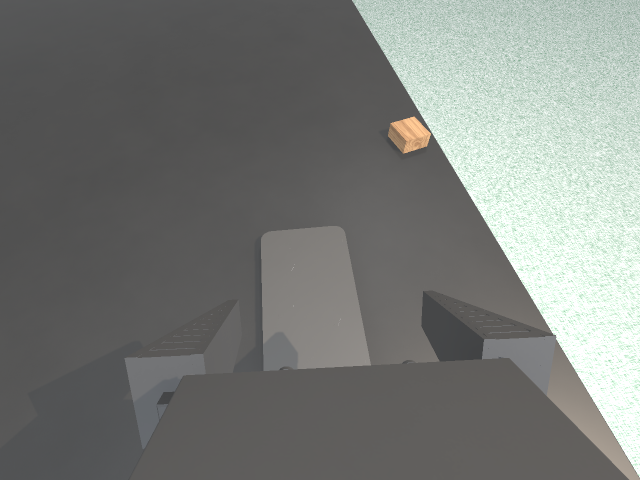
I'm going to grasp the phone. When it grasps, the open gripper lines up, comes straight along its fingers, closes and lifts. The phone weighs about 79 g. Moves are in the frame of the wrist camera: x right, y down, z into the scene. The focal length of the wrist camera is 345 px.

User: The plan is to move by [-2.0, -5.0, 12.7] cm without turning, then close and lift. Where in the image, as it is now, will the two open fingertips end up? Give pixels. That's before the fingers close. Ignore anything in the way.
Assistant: [251, 220] and [351, 217]

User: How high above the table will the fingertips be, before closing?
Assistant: 3.0 cm

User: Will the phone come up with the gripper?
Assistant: No.
